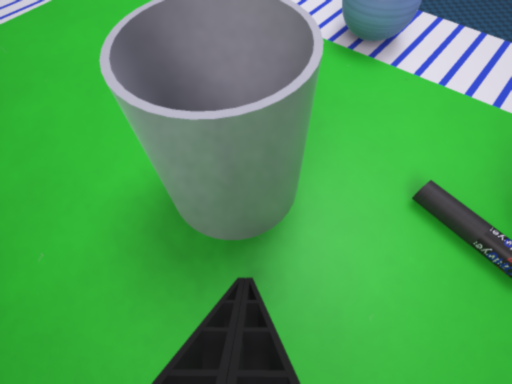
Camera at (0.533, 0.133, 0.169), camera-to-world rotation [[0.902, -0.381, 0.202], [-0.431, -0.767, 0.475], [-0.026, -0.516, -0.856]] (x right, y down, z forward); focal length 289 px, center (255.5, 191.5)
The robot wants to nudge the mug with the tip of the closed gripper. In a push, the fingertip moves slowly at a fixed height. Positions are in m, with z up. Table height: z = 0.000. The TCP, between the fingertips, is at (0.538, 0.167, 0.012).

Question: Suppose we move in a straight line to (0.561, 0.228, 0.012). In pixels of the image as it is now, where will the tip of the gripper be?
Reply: (238, 186)

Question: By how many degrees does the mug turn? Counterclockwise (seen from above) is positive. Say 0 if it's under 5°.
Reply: 0
